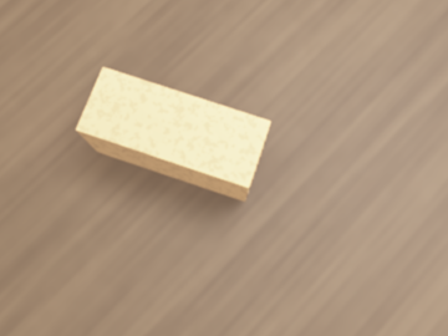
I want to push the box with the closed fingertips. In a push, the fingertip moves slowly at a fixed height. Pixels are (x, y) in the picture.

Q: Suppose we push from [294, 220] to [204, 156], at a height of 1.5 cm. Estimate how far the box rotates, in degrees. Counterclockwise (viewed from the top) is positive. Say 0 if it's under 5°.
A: 0
